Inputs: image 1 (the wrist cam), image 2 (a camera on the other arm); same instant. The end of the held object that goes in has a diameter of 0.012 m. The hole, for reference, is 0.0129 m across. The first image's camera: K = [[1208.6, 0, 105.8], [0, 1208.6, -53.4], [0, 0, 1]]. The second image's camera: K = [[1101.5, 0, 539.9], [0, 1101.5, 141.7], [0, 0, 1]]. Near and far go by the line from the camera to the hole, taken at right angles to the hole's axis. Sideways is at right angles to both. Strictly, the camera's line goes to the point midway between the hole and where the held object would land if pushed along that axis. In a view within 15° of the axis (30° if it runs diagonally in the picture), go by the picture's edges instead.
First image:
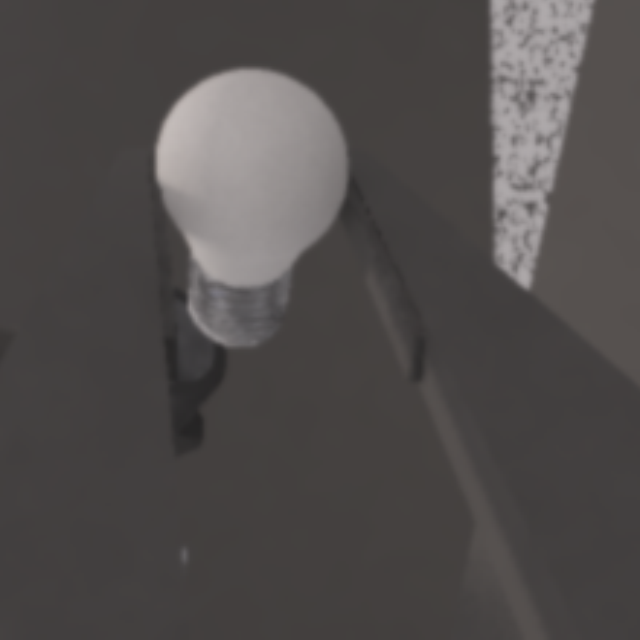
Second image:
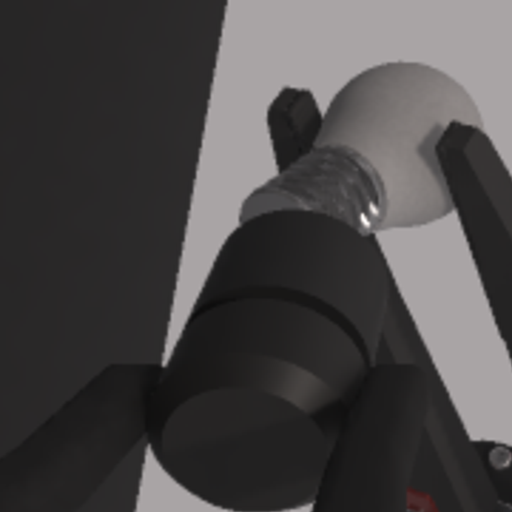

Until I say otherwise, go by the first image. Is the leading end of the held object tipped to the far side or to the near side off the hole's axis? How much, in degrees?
far side, 15.9°

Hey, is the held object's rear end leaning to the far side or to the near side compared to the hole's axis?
near side

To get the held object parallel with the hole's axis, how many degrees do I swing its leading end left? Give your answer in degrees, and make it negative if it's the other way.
19.7

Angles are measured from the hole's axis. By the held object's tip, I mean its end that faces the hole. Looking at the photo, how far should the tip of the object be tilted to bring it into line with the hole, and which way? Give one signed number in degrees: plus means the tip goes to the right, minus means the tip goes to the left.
-19.7°

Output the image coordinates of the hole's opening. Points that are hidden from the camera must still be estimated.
(168, 335)

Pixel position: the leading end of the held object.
(236, 307)

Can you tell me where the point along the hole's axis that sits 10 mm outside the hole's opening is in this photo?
(205, 288)

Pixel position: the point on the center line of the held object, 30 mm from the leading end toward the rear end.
(254, 134)

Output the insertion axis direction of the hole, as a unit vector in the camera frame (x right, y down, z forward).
[-0.42, 0.74, 0.52]

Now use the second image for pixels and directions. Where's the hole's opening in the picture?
(302, 280)

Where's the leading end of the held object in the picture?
(280, 237)

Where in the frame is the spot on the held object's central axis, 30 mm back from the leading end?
(422, 129)

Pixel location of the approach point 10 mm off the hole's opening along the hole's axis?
(320, 227)

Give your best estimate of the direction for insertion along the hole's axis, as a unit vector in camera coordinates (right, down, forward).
[0.00, 0.46, -0.89]

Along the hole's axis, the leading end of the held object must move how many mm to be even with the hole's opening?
9.7 mm

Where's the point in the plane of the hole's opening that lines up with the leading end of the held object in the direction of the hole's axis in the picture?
(260, 290)

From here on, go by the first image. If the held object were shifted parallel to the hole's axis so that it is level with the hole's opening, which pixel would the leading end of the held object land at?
(199, 352)
